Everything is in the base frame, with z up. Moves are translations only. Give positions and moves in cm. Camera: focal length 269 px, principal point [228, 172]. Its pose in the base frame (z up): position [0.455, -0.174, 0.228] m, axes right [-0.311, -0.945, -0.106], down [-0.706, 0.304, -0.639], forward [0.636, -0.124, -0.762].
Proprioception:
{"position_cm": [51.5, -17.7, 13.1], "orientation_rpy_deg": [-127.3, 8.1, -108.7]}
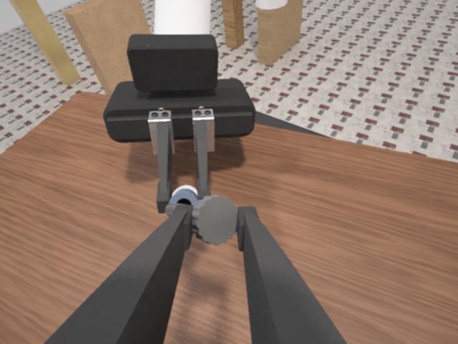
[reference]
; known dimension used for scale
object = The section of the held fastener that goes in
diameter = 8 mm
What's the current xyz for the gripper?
[51.5, -17.7, 13.1]

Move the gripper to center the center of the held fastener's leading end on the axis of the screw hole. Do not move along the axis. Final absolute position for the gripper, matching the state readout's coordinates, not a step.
[51.5, -18.3, 13.1]

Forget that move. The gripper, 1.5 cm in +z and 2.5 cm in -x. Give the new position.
[49.0, -17.7, 14.6]
